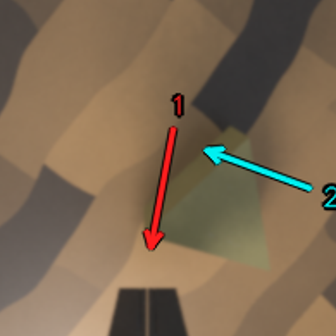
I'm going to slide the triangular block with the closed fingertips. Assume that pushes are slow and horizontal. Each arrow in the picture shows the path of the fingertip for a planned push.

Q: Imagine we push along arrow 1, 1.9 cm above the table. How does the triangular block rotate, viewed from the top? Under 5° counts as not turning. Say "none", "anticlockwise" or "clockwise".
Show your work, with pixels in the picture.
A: The push goes from (173, 129) to (151, 246).
In the picture, it goes mostly down.
The center of mass is at (213, 202).
The push's line passes left of the center of mass.
Pushing down, left of the center of mass, turns it counterclockwise.
Answer: anticlockwise
